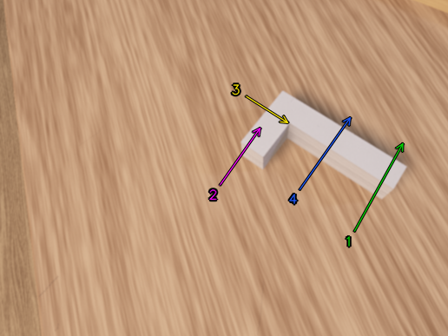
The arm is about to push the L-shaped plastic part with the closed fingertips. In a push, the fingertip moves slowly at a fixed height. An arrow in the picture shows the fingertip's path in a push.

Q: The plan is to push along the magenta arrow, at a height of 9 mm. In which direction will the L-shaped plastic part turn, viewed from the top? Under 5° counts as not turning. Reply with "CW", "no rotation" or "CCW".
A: CW
